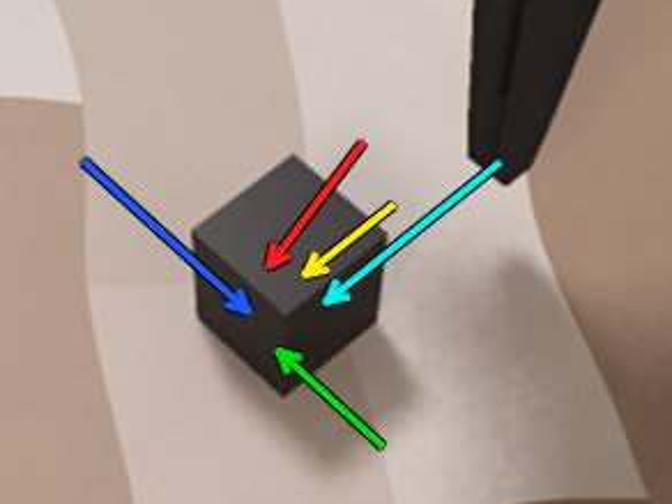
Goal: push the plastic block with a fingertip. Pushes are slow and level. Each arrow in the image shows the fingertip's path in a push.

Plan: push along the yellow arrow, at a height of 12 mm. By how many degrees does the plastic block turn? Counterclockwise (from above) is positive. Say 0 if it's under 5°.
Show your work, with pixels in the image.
The push goes from (392, 206) to (306, 273).
In the image, it goes mostly left.
The center of mass is at (288, 277). Projected to the push's height, it's at (287, 289).
The push's line passes through the center of mass.
Pushing left, through the center of mass, slides it with almost no turn.
Answer: 0
